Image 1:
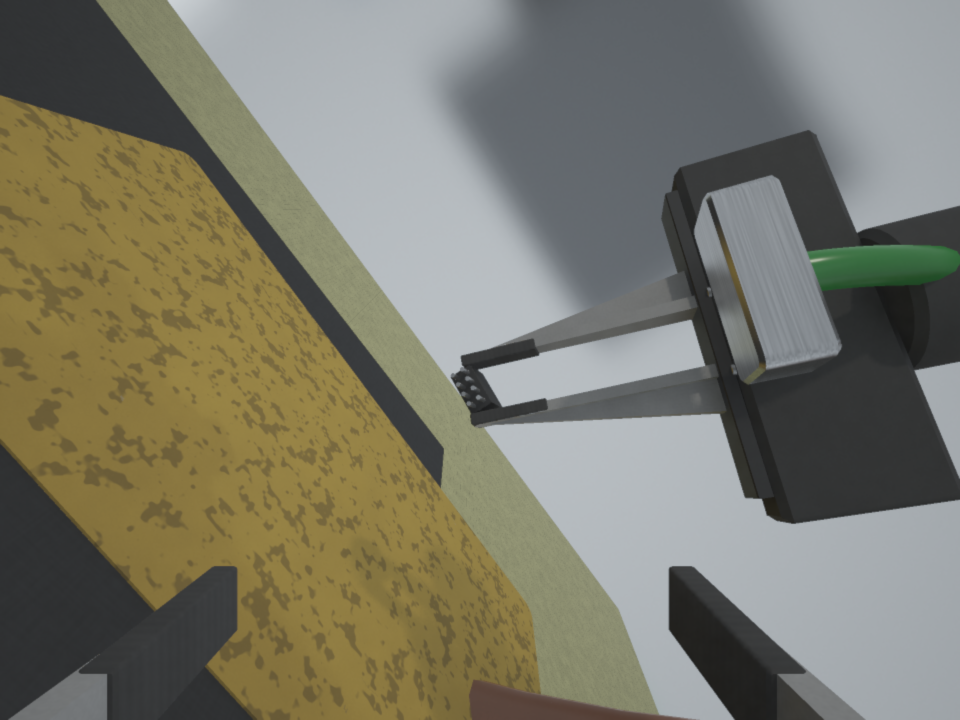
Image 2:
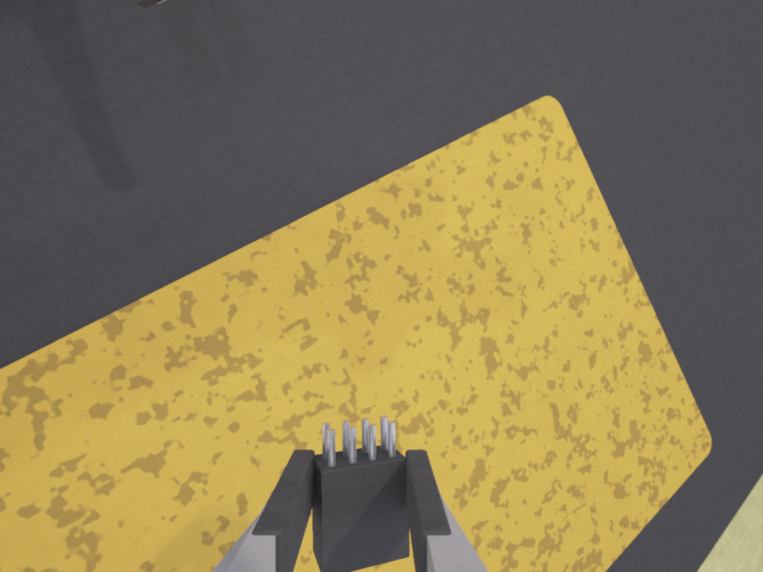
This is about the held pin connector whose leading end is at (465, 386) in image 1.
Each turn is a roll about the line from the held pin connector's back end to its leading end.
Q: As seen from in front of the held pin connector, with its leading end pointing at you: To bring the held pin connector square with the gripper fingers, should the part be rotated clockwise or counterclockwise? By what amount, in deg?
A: 20 degrees clockwise
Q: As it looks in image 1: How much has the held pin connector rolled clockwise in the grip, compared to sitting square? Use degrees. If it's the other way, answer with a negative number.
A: -20
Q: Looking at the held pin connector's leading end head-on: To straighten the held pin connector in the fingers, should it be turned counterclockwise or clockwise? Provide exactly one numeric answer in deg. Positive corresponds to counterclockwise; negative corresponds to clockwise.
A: -20
